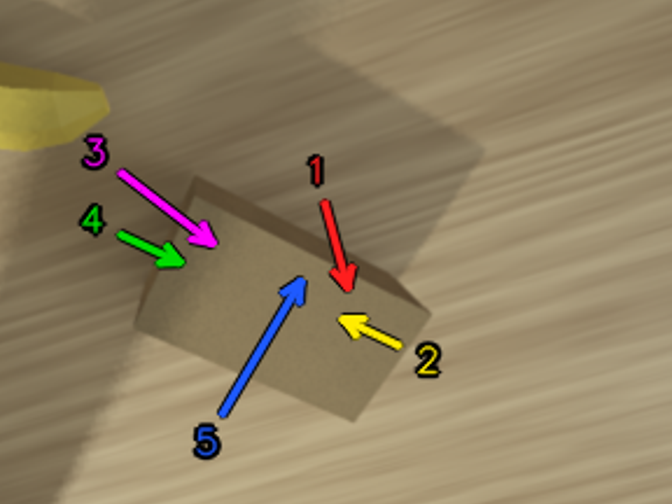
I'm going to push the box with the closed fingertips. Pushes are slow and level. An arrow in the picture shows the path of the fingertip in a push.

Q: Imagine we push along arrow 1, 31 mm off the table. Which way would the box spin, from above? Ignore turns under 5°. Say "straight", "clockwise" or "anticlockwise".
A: clockwise
